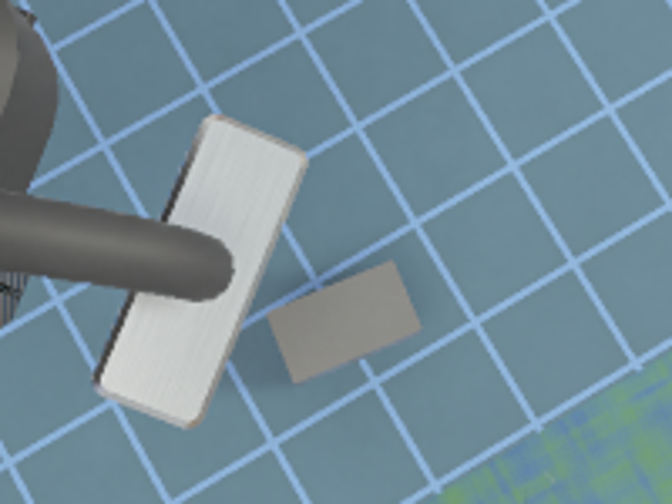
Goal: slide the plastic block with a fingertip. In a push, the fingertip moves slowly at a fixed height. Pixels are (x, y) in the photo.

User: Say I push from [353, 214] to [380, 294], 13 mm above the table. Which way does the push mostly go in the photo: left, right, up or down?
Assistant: down

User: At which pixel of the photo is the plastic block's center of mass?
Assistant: [345, 323]

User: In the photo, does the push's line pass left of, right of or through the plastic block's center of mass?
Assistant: Right of it

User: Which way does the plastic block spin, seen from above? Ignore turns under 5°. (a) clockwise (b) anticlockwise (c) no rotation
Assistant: a
